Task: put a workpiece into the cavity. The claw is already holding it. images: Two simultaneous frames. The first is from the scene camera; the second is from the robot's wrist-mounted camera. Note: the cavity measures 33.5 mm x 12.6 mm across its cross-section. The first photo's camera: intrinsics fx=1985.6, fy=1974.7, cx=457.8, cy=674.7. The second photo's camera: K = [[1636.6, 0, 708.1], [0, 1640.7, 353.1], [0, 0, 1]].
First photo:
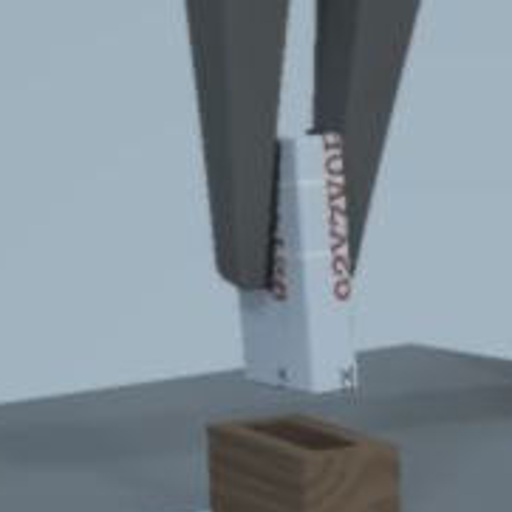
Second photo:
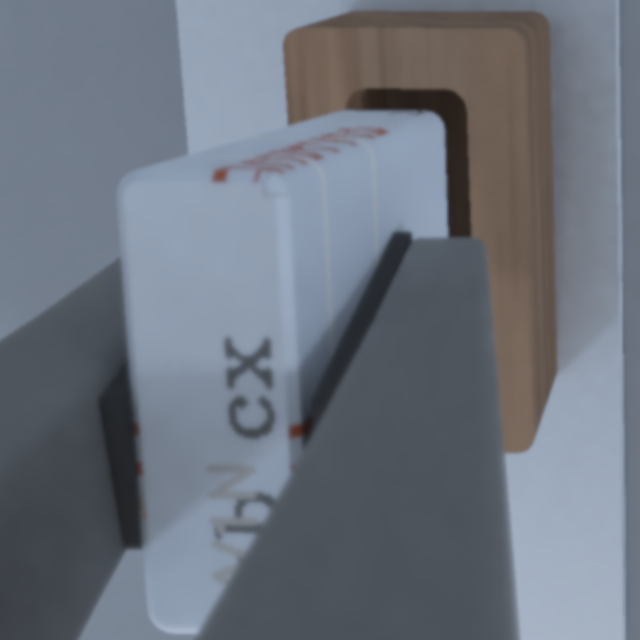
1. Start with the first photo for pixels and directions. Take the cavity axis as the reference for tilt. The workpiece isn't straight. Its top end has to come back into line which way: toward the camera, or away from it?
toward
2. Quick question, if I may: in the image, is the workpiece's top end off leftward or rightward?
It is off 3° leftward.
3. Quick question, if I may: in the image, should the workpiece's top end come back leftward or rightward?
It should come back 3° rightward.
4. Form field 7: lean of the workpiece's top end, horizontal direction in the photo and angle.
Left, 3°
